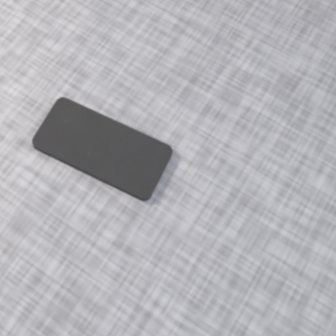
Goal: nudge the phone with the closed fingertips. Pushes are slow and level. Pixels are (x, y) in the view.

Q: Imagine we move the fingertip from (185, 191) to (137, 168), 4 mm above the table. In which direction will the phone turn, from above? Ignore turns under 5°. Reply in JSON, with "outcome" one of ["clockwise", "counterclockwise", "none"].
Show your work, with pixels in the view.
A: In the view, it goes mostly left.
The center of mass is at (102, 147).
The push's line passes through the center of mass.
Pushing left, through the center of mass, slides it with almost no turn.
Answer: {"outcome": "none"}
